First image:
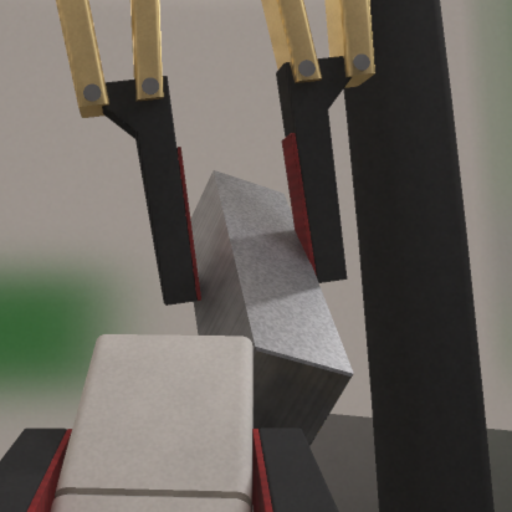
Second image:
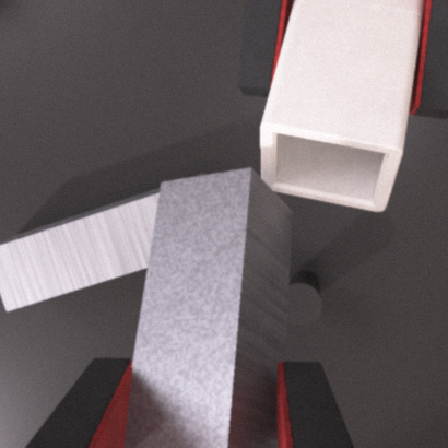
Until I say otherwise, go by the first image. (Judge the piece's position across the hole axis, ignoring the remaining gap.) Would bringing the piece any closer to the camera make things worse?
No

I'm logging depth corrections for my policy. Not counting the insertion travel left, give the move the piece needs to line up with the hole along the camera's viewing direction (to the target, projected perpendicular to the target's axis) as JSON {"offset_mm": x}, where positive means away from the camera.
{"offset_mm": -7}

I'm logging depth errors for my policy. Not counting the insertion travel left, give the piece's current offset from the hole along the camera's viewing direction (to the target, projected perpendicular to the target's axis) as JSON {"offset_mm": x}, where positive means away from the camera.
{"offset_mm": 7}

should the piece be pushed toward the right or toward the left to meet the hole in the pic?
toward the left

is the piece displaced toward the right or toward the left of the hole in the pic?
toward the right

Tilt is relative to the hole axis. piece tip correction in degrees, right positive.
-9
